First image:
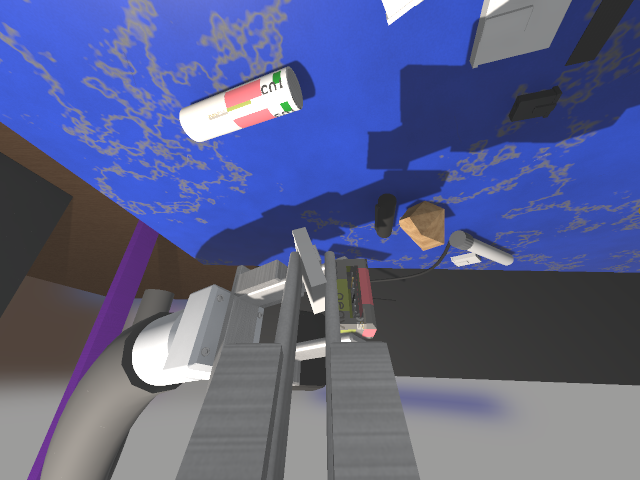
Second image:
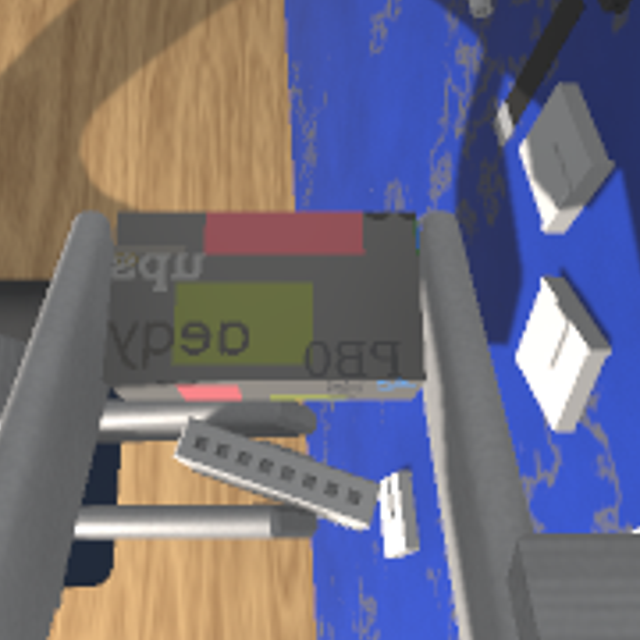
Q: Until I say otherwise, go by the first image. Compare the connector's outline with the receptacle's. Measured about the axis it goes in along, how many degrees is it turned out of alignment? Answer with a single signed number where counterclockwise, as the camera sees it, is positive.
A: +19 degrees
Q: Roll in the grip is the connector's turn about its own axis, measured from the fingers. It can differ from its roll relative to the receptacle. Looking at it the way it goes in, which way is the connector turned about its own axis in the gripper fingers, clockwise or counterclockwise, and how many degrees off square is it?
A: 19° counterclockwise
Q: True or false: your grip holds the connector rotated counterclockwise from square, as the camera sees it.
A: True
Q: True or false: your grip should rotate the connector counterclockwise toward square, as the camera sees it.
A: False
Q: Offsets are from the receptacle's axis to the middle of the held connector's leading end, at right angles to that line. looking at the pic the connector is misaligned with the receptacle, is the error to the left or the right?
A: to the left
